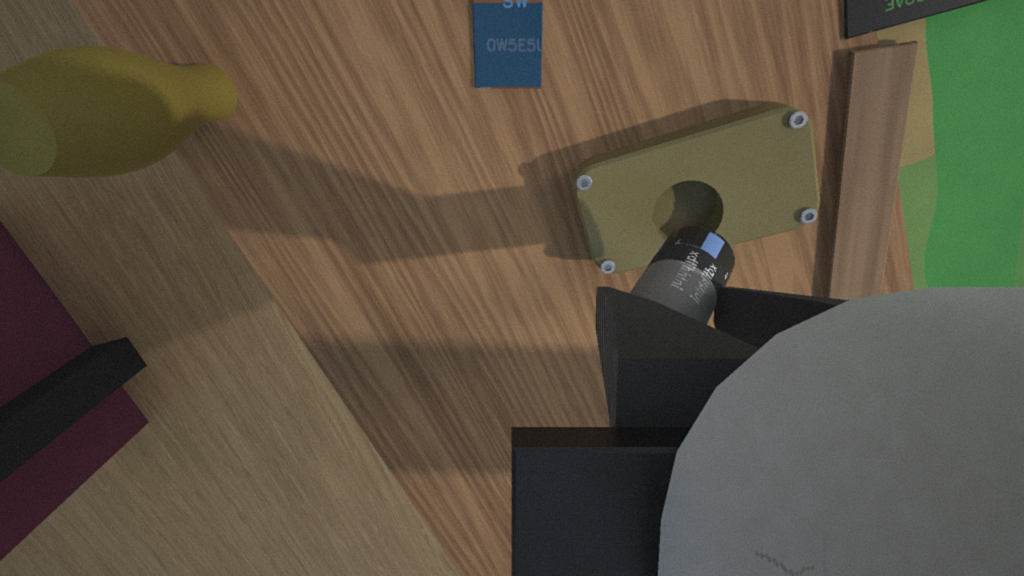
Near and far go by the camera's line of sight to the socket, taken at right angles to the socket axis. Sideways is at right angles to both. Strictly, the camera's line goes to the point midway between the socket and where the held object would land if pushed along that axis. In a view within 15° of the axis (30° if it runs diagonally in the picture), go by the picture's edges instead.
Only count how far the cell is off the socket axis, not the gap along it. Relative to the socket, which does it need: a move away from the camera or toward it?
toward
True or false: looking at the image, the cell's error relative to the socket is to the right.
False
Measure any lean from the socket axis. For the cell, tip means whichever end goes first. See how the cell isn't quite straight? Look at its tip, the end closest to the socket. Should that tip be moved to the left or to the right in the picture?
Left
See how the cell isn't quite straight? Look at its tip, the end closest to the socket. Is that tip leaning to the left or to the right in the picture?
Right
